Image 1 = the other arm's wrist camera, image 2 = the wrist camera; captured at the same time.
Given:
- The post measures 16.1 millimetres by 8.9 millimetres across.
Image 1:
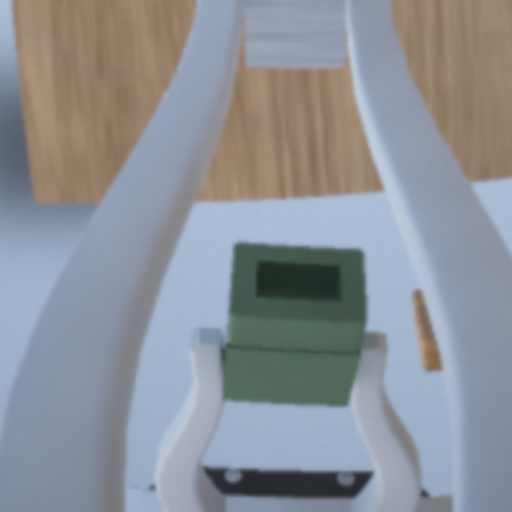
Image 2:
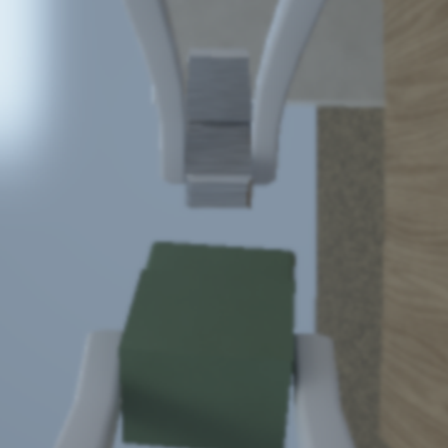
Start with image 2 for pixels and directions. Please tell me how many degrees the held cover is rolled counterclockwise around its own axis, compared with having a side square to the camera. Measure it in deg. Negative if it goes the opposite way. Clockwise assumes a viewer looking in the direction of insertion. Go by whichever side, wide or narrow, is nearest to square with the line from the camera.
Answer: 6
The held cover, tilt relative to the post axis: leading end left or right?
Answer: Right
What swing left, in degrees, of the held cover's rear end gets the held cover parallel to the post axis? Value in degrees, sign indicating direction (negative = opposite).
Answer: -5
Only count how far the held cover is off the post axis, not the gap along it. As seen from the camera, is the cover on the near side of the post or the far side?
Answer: near
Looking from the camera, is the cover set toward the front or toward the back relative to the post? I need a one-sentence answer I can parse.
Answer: It is set toward the front.
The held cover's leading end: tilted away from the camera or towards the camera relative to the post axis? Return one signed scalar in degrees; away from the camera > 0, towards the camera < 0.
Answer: 0
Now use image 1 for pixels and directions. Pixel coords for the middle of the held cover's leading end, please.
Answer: [298, 281]
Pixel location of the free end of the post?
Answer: [295, 55]
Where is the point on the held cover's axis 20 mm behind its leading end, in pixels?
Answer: [290, 335]
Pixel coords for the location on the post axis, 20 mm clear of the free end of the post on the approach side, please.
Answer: [296, 139]
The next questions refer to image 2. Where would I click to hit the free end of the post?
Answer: [218, 194]
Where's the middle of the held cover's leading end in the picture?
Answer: [222, 288]
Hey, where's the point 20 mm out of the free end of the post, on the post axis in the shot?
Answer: [218, 238]
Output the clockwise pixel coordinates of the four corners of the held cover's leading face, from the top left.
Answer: [151, 239], [296, 249], [289, 333], [152, 323]
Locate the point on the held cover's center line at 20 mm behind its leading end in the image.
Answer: [211, 354]
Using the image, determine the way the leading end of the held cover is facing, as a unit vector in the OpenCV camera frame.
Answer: [0.11, -0.41, 0.91]
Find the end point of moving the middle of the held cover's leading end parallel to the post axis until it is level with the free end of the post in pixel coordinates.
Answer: [221, 161]
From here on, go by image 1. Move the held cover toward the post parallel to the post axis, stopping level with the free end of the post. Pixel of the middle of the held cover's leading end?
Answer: [297, 90]
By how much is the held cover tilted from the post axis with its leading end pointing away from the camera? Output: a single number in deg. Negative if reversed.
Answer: 0
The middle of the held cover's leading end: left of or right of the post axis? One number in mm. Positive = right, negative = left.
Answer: 0
